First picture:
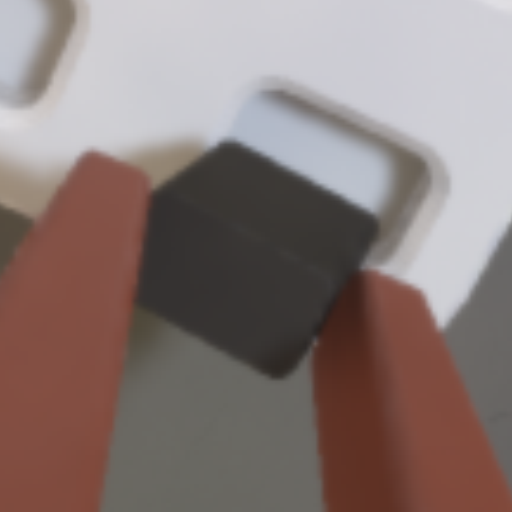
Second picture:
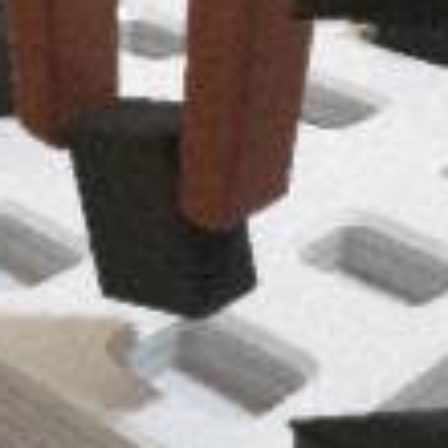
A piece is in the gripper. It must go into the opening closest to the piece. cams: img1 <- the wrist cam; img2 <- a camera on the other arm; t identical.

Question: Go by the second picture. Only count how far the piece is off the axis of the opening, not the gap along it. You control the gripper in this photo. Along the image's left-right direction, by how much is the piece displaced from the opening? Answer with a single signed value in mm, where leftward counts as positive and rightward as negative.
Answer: +4 mm

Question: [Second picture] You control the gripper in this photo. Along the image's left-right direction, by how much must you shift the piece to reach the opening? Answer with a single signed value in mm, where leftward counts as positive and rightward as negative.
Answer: -4 mm

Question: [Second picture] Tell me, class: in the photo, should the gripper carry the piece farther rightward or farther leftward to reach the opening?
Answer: It should carry it farther rightward.

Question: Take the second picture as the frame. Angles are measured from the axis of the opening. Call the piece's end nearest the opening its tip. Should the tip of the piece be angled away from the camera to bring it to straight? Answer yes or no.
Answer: yes

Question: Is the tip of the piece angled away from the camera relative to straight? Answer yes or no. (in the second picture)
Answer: no

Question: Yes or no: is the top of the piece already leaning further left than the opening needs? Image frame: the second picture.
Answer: yes

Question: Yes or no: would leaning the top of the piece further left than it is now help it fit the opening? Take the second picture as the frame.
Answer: no
